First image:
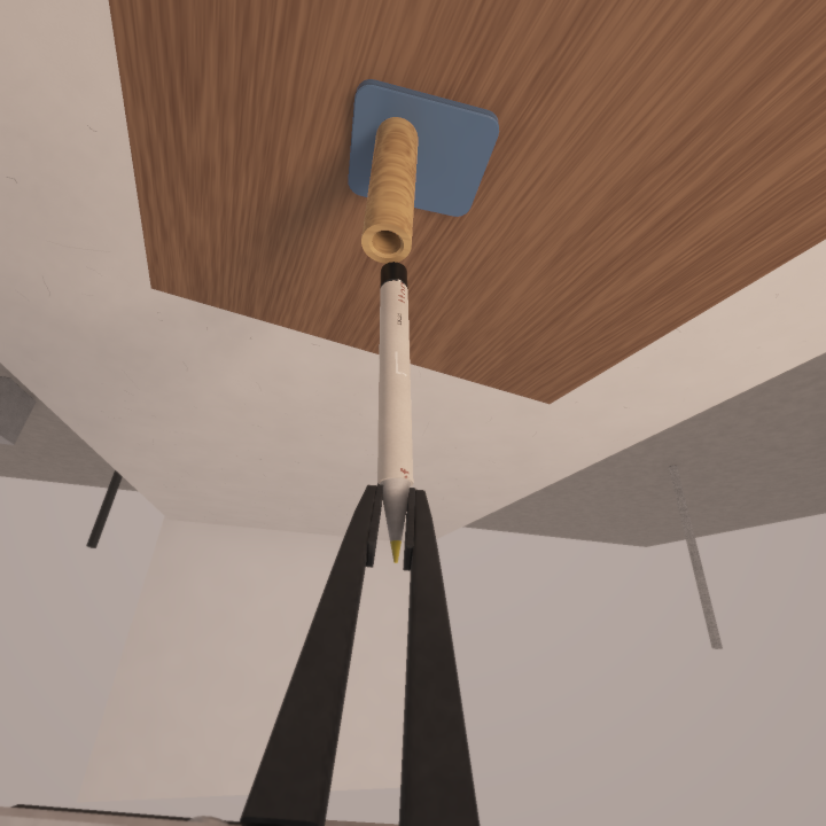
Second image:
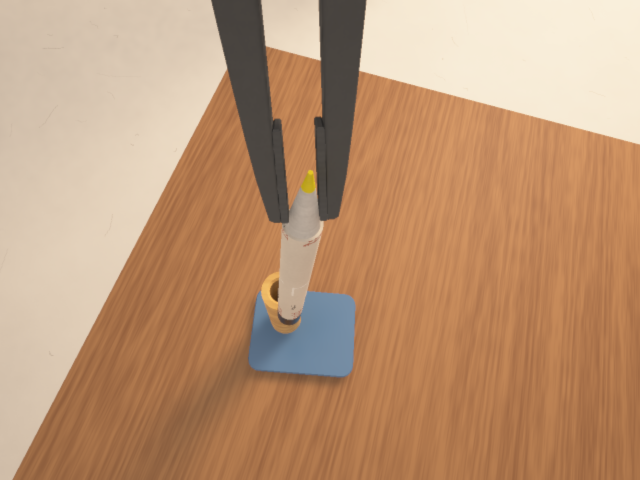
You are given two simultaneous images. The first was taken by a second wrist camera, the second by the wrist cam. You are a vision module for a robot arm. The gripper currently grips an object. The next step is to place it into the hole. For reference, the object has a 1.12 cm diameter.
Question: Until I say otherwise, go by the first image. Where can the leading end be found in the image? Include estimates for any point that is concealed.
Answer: (393,270)

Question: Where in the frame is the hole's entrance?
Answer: (386,244)

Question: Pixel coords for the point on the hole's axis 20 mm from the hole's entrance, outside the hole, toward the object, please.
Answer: (382,282)

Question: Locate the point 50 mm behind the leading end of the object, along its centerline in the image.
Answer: (394,368)

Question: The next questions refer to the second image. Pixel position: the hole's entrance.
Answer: (281,290)

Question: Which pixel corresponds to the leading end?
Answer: (289,314)

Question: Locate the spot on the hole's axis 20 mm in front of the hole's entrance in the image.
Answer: (279,278)

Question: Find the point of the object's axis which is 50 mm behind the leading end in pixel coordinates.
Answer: (294,278)

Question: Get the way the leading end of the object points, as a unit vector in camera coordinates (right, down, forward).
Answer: [-0.11, 0.43, 0.90]

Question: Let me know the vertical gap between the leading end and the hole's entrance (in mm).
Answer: 1 mm

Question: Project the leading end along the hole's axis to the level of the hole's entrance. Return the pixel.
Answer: (289,314)

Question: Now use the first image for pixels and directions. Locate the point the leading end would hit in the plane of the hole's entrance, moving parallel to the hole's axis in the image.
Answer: (394,268)

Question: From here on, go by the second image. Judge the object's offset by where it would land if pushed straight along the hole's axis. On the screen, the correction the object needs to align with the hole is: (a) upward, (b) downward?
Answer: (a) upward

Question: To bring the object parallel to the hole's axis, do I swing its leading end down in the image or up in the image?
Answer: Up

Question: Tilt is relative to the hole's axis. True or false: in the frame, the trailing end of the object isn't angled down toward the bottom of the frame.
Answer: True

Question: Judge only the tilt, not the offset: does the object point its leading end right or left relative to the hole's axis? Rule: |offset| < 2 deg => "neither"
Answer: Left

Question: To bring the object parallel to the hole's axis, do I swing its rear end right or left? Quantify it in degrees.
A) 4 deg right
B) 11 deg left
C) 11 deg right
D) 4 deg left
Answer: D
